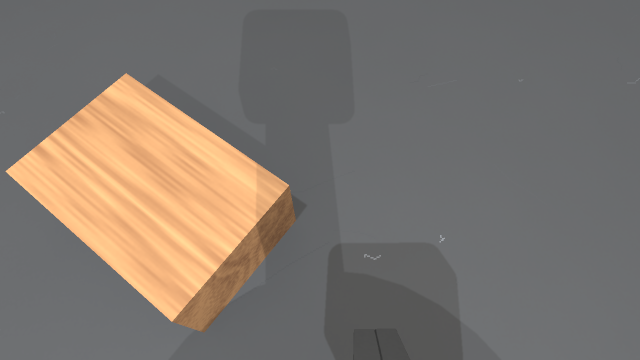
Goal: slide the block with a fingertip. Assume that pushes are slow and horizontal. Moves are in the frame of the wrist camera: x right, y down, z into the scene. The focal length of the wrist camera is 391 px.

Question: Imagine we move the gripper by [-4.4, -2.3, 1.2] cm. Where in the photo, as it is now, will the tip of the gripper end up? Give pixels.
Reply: [179, 238]

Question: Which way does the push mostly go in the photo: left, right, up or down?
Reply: left

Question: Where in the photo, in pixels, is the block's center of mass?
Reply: [163, 198]

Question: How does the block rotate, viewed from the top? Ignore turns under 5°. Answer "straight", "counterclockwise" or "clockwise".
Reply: clockwise
